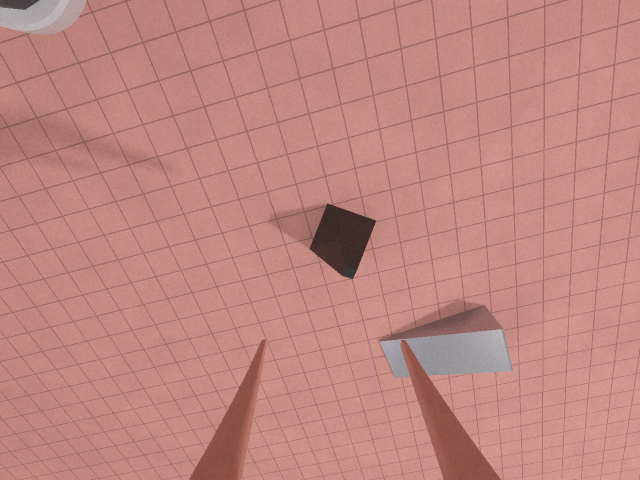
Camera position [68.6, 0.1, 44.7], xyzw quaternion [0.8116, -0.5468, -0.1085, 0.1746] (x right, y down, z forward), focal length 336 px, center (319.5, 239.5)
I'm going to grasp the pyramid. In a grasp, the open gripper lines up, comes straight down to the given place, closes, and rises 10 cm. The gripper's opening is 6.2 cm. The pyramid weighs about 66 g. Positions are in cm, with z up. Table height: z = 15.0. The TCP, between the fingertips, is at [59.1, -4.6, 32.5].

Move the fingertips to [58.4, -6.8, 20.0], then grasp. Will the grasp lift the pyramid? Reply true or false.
true
